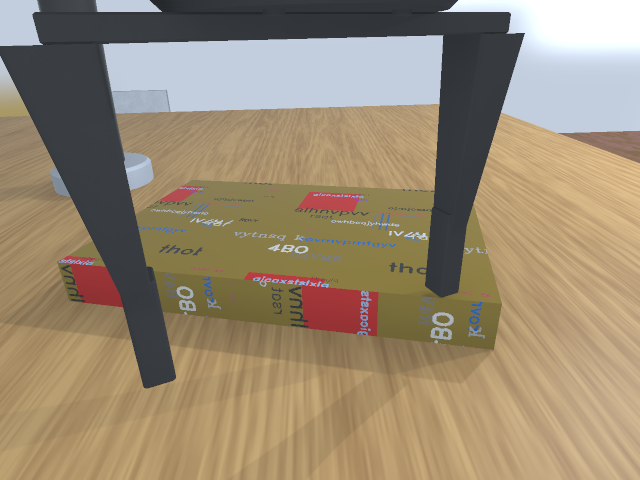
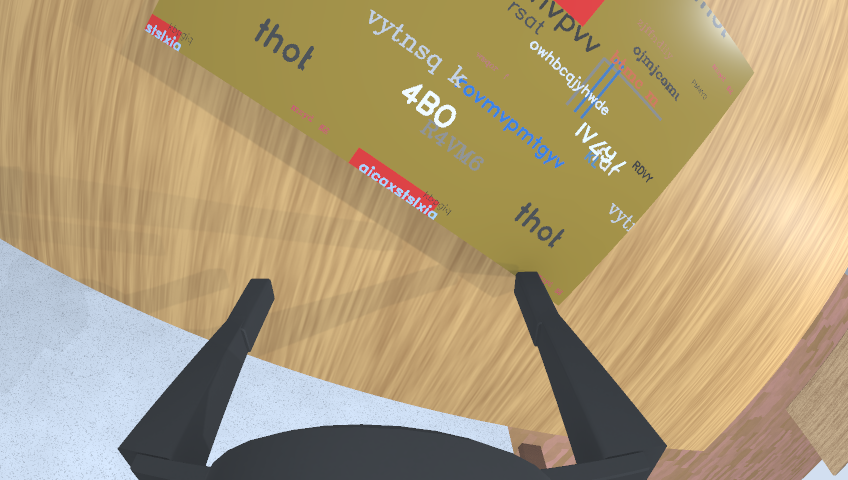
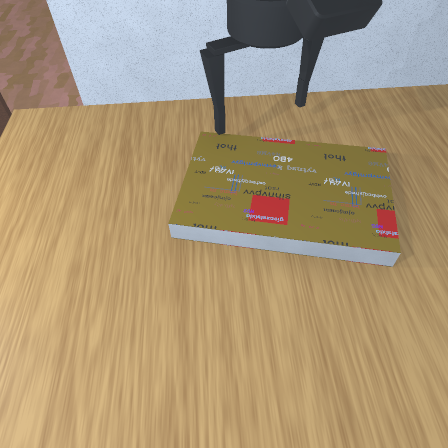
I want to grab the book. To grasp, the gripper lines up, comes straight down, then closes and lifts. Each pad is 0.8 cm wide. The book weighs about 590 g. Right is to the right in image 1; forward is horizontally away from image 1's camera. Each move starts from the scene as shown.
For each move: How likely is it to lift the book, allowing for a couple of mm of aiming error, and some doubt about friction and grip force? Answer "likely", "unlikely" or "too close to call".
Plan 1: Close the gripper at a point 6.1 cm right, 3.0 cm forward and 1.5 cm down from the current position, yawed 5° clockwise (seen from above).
unlikely
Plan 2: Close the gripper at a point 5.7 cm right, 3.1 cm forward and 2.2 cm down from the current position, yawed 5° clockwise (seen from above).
unlikely
